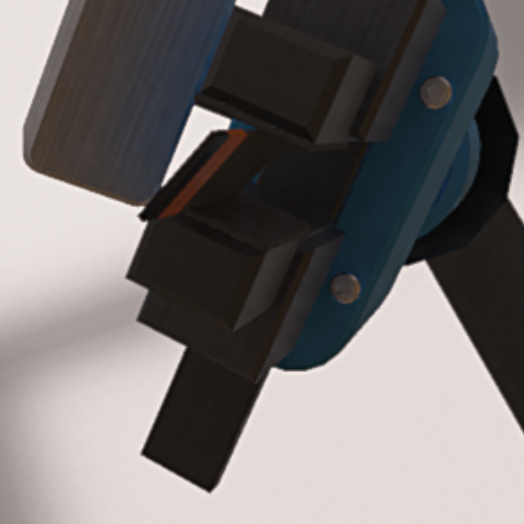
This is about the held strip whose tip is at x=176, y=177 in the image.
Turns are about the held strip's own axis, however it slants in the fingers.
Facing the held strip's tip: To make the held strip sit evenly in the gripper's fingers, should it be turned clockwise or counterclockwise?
counterclockwise
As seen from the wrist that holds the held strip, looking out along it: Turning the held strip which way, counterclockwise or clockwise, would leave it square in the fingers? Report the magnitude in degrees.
20° clockwise
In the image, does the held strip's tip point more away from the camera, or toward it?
toward
